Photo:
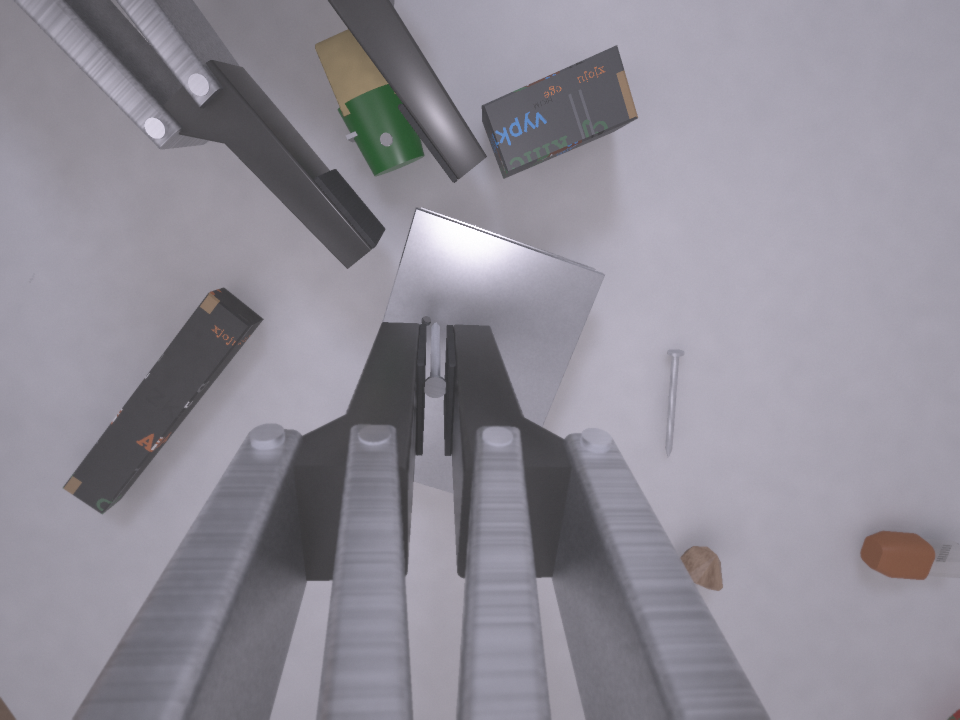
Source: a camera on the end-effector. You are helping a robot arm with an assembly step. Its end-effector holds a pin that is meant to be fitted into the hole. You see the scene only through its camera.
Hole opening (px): [426, 320]
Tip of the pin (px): [435, 323]
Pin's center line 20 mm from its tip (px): [435, 351]
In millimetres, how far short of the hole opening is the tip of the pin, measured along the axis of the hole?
Can't tell exactly from nearly end-on: about 0 to 14 mm. A side view would settle it.
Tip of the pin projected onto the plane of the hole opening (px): [436, 321]
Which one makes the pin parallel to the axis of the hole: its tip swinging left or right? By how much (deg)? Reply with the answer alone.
5° right
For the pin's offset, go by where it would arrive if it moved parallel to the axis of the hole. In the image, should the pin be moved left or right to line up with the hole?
Left
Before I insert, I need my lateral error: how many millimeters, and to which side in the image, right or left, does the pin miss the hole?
3.1 mm, right
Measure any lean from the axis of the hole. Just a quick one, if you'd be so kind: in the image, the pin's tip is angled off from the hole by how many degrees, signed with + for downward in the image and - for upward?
-9°
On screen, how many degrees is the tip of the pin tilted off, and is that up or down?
9°, up
